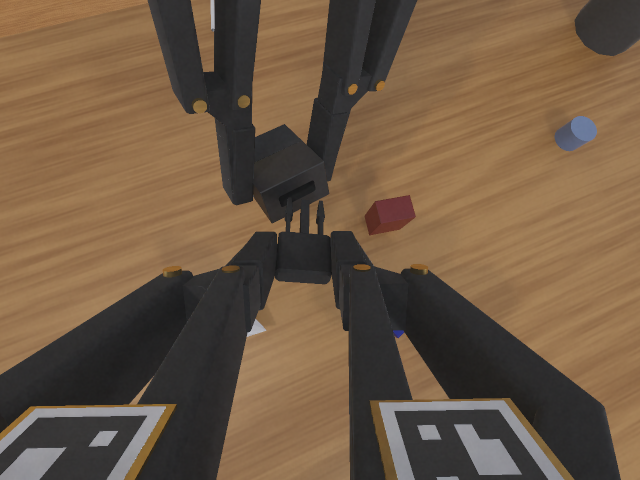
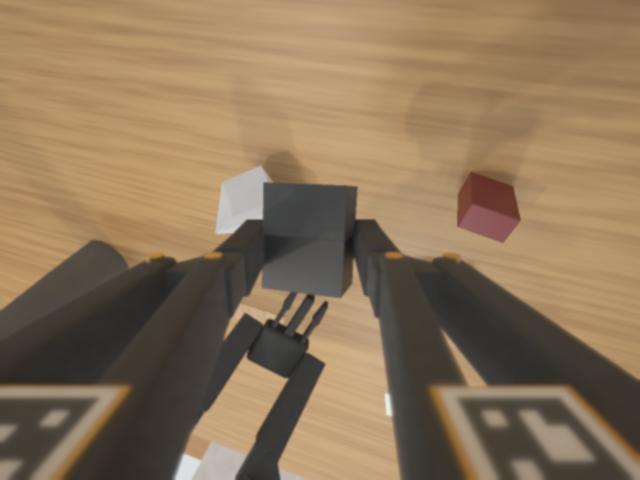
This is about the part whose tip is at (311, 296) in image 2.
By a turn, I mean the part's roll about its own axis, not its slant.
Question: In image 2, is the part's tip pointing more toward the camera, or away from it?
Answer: toward
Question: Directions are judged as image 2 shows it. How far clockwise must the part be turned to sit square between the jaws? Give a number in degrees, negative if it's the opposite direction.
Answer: +9
